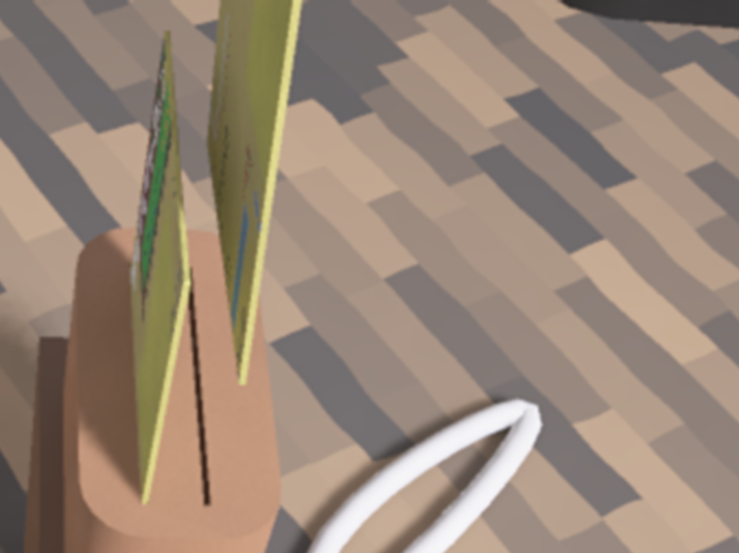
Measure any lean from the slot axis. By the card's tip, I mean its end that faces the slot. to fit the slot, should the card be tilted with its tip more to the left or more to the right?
left
